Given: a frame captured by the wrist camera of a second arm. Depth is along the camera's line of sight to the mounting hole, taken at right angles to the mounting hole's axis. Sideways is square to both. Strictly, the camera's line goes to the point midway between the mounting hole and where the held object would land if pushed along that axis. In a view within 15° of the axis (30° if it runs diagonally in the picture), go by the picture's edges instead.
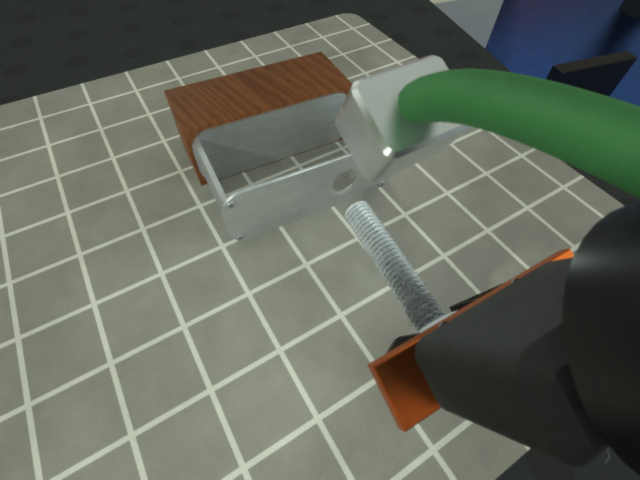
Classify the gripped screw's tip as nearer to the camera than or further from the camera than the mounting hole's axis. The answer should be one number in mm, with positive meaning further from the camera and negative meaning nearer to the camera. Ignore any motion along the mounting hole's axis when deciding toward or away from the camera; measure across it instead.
+0.4

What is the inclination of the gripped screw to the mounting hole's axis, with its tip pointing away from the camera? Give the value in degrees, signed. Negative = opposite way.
+1

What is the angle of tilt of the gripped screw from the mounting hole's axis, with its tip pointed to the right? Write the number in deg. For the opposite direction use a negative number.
+2

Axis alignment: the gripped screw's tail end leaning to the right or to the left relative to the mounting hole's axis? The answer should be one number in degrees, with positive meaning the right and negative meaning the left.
-2

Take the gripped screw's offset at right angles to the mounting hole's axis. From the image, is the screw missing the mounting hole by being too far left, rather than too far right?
Yes

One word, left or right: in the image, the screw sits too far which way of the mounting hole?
left

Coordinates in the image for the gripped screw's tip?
(356, 210)

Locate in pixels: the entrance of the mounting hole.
(345, 182)

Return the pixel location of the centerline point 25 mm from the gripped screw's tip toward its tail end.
(378, 243)

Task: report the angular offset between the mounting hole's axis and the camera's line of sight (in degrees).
54 degrees

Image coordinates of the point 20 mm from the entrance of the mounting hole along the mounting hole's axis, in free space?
(362, 204)

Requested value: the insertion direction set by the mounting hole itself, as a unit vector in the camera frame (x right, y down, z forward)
[-0.45, -0.73, 0.51]

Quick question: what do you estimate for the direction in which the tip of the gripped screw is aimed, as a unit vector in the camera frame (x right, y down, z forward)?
[-0.42, -0.74, 0.52]

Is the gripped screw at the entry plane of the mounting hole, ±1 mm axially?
no

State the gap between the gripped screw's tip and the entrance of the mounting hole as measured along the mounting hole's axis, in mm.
20.4 mm

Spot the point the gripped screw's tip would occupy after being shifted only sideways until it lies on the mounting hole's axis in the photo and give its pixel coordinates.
(362, 205)

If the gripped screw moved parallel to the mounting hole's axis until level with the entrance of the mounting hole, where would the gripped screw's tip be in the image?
(339, 186)

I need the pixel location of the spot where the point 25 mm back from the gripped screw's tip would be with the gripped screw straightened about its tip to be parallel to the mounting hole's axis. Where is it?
(379, 242)
